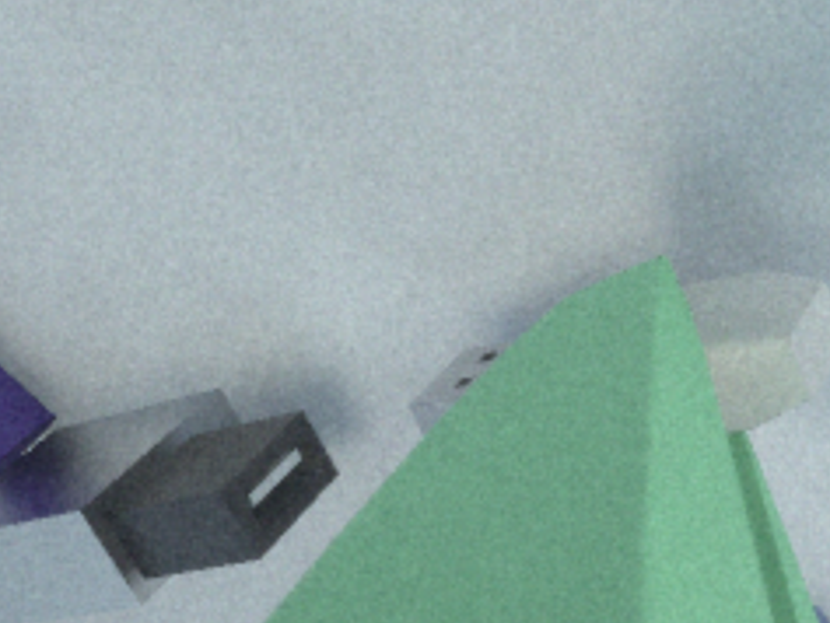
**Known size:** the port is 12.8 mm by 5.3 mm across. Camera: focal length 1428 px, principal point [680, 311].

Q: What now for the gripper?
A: Tilt the held USB stick's back end 4° toward the top of the picture and 3° to the far side, pivoting on its leading end. Shift the held USB stick 6.0 mm toward the bottom of the picture and 1.7 mm to the near side. Then slide it straight in.

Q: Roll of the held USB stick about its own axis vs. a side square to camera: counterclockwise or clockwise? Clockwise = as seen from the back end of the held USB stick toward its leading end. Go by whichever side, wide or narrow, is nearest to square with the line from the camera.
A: Counterclockwise
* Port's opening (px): [284, 481]
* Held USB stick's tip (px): [443, 393]
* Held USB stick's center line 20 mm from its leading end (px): [594, 371]
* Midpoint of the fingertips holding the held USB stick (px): [680, 341]

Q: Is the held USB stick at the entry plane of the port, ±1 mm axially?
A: No
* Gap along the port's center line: 23.6 mm
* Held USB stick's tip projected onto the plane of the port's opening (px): [284, 429]
